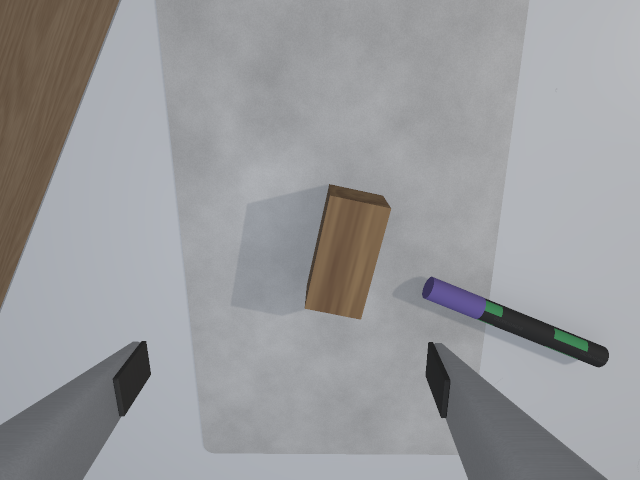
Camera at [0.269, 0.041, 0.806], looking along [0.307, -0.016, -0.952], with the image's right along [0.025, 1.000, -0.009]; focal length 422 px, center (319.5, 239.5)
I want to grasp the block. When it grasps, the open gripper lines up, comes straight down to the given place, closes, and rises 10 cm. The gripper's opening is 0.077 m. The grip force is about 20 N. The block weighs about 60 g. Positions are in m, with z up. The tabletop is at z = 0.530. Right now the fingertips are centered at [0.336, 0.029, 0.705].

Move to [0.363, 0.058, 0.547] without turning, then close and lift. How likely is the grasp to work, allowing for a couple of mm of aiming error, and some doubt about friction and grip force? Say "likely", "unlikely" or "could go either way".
likely

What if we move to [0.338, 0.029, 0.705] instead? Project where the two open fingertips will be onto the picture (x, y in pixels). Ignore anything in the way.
[150, 364] and [426, 365]

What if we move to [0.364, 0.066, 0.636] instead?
[300, 321] and [470, 322]

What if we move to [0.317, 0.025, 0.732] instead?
[61, 352] and [441, 353]

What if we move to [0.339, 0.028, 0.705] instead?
[148, 365] and [423, 366]
